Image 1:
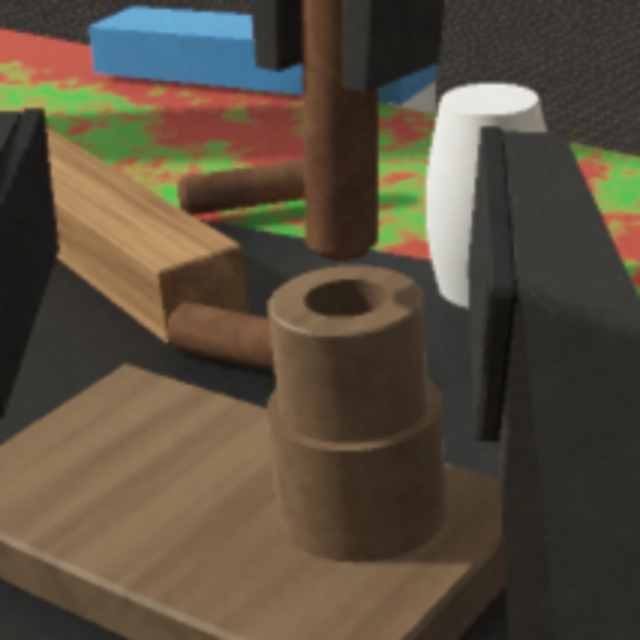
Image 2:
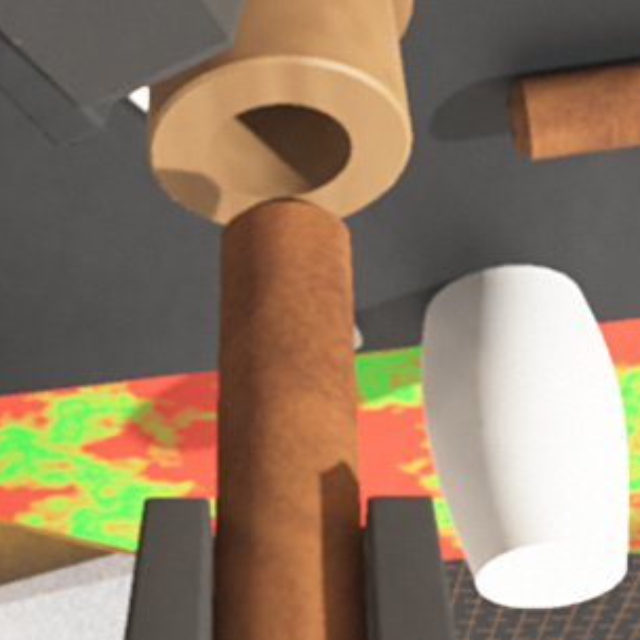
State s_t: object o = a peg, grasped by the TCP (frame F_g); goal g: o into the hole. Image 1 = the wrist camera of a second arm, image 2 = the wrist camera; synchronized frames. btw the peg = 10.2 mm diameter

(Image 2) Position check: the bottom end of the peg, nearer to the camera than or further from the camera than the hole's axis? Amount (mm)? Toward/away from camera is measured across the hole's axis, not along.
0 mm
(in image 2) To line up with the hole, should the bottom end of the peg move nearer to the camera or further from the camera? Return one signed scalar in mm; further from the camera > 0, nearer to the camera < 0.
0
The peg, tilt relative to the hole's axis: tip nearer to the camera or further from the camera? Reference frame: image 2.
Nearer
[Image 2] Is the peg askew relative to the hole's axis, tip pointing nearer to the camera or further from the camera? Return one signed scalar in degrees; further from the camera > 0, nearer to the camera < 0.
-2
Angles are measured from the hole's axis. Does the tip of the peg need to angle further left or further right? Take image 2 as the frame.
Further left
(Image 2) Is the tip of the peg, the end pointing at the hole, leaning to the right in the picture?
Yes
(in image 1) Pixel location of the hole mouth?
(345, 297)
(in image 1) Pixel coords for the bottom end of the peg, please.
(342, 251)
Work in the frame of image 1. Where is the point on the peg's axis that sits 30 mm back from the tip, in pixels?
(340, 44)
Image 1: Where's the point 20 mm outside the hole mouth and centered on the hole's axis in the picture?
(335, 166)
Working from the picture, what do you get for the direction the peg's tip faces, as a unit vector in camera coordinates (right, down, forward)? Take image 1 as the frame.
[-0.03, 0.91, 0.42]
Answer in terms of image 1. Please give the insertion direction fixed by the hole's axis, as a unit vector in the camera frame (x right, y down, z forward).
[0.03, 0.91, 0.42]
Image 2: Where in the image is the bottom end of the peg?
(284, 221)
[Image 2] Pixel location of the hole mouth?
(279, 152)
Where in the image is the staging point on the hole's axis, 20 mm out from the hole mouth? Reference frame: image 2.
(293, 356)
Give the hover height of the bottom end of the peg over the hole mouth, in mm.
7 mm
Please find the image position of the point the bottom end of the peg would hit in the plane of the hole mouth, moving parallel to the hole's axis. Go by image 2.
(280, 153)
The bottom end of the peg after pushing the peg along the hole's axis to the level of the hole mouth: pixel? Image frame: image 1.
(345, 297)
